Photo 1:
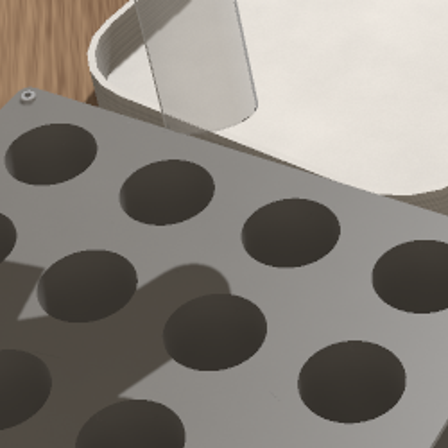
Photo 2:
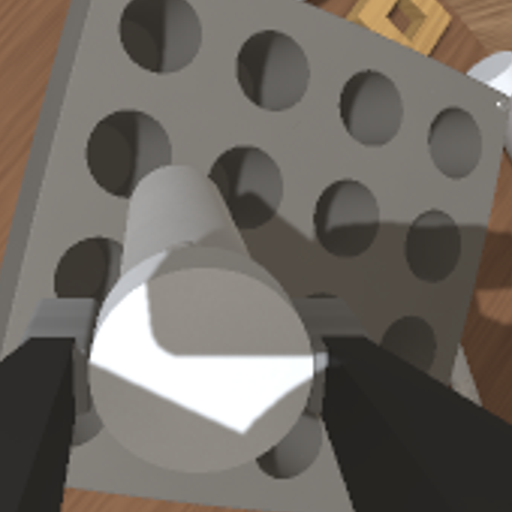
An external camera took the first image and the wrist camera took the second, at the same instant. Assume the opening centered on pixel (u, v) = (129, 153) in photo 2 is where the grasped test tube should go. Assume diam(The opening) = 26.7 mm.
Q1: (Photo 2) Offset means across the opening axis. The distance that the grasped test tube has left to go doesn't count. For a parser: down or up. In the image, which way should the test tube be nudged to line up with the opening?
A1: up
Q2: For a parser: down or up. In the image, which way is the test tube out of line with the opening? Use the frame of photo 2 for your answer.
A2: down
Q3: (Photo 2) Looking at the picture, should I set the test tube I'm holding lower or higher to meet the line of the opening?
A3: higher
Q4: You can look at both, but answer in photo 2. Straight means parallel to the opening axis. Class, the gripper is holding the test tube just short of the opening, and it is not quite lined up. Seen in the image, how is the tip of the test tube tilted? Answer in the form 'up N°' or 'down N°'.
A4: up 10°
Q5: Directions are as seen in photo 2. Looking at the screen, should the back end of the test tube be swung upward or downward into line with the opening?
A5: upward
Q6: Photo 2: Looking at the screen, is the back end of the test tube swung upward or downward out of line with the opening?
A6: downward
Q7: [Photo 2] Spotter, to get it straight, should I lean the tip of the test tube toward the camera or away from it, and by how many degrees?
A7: Toward the camera, 18°
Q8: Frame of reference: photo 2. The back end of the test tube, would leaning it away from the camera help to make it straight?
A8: Yes
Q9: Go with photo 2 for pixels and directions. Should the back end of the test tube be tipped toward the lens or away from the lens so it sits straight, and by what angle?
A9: Away from the lens, 18°
